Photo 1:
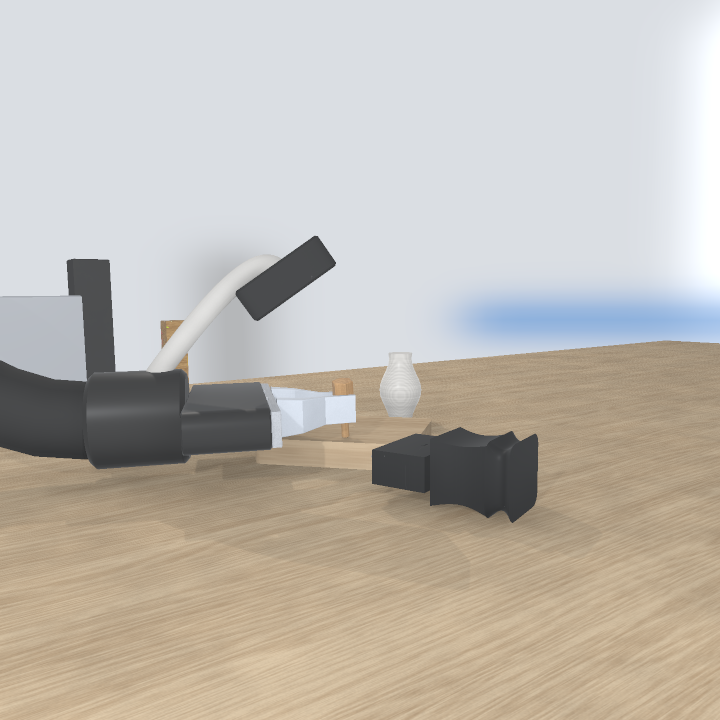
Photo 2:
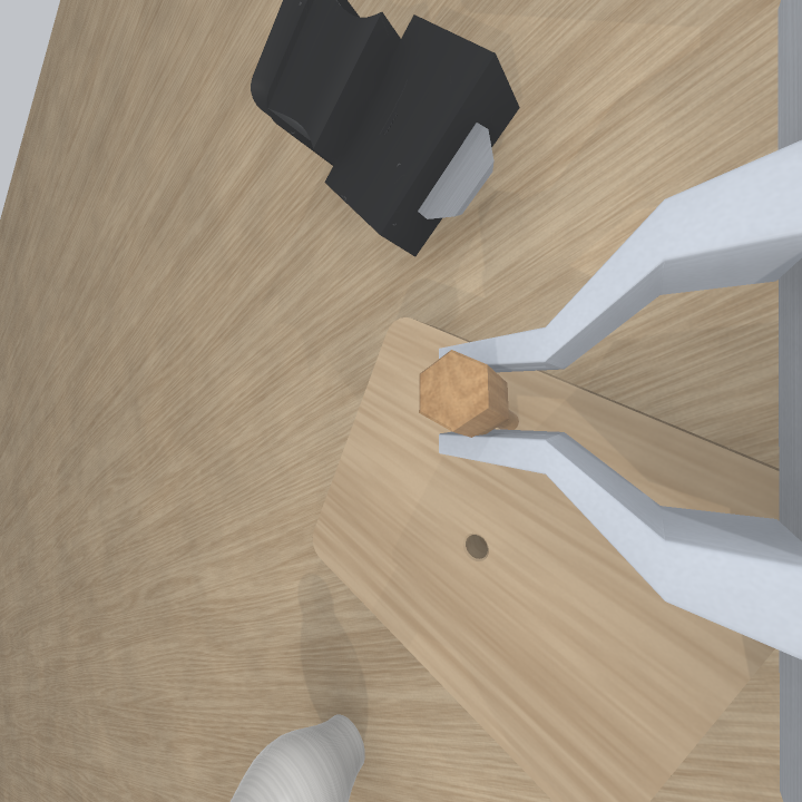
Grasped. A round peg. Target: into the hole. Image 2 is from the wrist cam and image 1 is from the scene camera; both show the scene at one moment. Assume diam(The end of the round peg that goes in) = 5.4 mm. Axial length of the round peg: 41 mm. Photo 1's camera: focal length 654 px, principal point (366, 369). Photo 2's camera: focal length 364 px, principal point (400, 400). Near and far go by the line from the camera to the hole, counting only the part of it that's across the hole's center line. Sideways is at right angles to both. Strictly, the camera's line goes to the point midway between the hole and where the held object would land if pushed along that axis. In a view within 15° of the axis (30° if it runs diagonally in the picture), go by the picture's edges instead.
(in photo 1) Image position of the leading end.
(345, 436)

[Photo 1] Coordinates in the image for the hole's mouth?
(350, 426)

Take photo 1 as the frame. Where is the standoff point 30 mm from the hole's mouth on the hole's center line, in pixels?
(349, 386)

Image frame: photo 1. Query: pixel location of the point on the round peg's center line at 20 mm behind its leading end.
(344, 409)

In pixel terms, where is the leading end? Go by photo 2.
(508, 421)

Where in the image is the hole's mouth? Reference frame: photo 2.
(475, 547)

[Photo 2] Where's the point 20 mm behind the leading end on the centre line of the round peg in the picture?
(486, 409)

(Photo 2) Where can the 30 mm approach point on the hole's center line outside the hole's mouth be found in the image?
(420, 592)

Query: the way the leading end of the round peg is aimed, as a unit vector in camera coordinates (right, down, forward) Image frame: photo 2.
[0.50, 0.19, 0.85]

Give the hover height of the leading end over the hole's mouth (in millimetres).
1

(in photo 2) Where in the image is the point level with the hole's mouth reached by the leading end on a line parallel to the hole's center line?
(509, 421)

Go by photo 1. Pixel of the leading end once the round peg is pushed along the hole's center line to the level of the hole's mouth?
(345, 437)

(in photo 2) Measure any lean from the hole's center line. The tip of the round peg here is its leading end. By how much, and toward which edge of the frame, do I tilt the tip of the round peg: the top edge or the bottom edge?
7° toward the top edge

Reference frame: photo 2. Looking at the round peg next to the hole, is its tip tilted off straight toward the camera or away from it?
Its tip is tilted off away from the camera.

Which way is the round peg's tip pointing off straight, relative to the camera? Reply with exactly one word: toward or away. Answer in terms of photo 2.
away

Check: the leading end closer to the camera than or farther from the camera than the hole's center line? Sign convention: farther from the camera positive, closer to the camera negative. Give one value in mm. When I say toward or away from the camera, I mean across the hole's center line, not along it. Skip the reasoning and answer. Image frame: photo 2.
-27

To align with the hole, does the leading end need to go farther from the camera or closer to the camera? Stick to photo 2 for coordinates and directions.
Farther
